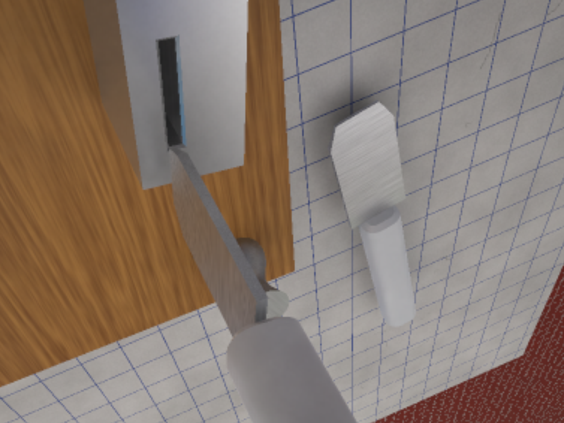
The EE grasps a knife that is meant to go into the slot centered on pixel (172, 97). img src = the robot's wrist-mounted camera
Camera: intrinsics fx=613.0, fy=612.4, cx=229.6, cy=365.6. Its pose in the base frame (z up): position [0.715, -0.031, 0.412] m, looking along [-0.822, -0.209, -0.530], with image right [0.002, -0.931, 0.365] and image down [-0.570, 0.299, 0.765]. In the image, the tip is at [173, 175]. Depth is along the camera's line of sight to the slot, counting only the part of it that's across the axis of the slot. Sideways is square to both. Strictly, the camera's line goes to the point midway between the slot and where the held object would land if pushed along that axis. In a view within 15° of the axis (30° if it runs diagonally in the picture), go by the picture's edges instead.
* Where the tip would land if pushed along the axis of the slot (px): [165, 160]
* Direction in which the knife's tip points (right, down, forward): [-0.37, -0.78, 0.51]

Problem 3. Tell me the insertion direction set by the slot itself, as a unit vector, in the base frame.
[0.00, 0.00, -1.00]
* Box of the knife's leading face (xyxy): [168, 146, 177, 202]

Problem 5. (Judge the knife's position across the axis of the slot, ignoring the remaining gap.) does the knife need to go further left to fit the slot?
no
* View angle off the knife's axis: 42°
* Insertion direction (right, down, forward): [-0.36, -0.77, 0.53]
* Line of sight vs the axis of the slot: 35°
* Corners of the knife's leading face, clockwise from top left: [168, 148], [173, 146], [177, 201], [173, 202]
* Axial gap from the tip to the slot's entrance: 0.60 cm

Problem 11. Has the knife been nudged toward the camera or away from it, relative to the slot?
Away from it

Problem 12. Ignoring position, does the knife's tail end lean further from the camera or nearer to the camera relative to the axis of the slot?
Further

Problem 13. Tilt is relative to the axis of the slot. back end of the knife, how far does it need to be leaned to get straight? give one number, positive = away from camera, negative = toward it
-2°
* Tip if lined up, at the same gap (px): [181, 113]

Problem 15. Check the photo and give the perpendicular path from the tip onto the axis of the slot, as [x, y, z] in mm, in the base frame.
[15.2, -2.9, 0.0]

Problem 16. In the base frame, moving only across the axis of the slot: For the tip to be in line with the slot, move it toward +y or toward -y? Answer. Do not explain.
-y
